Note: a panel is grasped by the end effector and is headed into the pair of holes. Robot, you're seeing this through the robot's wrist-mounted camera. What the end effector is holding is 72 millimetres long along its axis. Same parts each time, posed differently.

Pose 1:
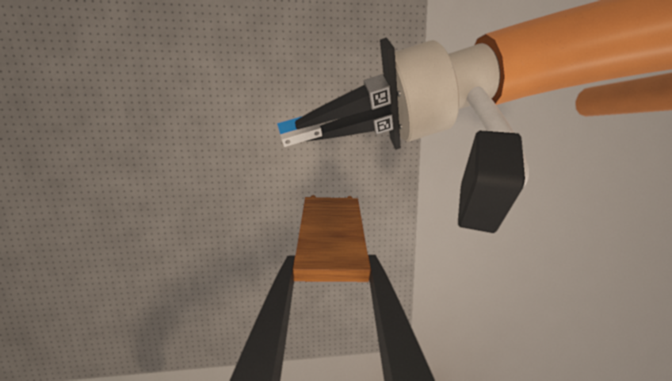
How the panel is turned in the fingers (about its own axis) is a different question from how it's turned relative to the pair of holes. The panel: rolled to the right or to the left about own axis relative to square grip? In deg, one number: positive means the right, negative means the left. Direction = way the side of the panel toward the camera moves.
2
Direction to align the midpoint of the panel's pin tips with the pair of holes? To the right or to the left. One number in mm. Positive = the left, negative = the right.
4.8
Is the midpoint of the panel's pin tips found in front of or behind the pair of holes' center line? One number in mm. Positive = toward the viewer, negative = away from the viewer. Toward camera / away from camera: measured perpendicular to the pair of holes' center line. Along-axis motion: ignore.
-2.8
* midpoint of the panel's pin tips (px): [331, 197]

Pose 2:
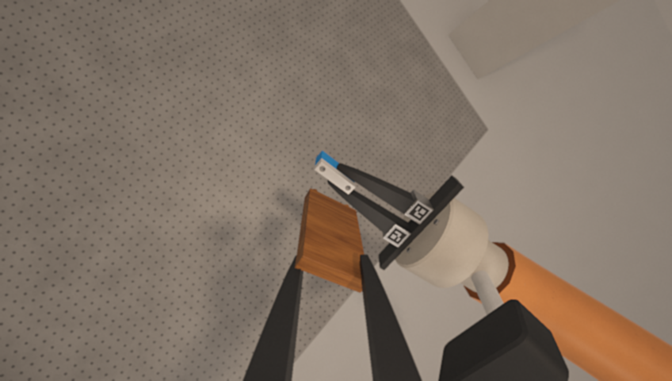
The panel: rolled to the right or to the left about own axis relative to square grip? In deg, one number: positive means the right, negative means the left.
30
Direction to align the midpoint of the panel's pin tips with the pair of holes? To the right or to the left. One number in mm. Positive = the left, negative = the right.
-3.8
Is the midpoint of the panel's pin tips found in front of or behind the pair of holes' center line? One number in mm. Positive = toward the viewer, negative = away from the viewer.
-5.0
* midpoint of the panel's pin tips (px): [330, 198]

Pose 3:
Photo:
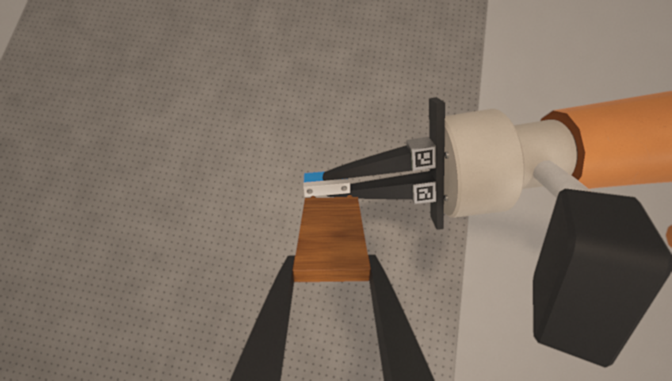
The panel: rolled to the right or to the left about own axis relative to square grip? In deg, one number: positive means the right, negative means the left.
0
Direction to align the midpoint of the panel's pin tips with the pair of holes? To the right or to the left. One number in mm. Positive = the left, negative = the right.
2.6
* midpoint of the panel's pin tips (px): [331, 197]

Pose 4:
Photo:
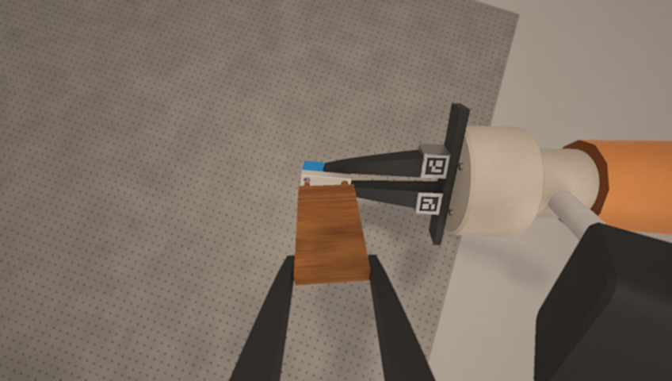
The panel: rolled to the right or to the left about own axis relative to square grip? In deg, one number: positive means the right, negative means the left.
0
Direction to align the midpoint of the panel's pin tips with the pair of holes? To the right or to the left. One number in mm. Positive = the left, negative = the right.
0.0
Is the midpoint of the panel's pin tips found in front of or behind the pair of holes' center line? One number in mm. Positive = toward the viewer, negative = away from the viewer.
0.1
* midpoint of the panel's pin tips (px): [325, 183]

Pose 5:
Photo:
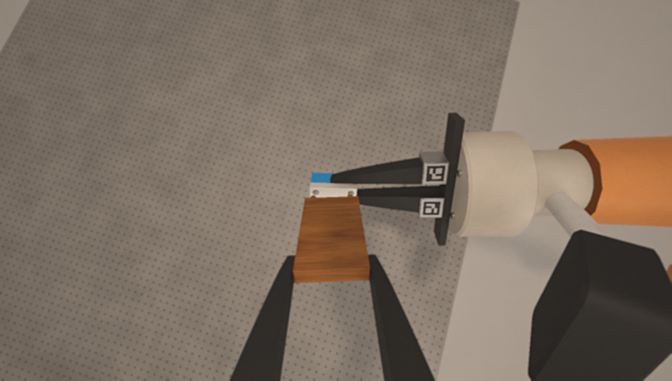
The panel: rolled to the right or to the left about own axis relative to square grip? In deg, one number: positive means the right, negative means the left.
-2
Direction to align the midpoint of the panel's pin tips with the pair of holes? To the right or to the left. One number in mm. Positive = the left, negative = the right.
-1.2
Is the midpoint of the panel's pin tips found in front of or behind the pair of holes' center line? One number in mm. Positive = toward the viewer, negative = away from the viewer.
1.6
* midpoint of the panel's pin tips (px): [331, 196]

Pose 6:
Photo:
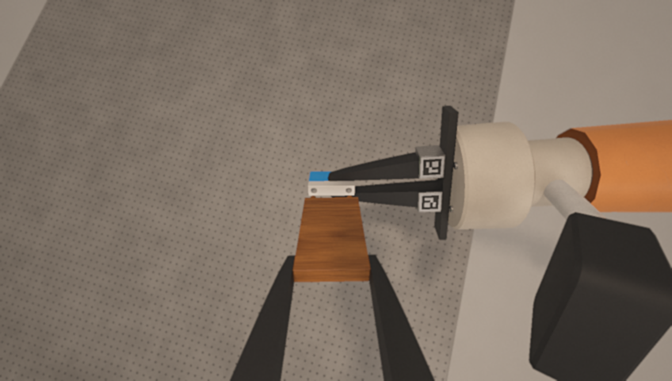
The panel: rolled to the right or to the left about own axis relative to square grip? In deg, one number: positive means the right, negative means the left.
0
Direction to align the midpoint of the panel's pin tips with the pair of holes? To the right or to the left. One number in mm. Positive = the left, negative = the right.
0.0
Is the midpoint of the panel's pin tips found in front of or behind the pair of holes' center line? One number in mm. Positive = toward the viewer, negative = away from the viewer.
0.0
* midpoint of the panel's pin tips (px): [331, 197]
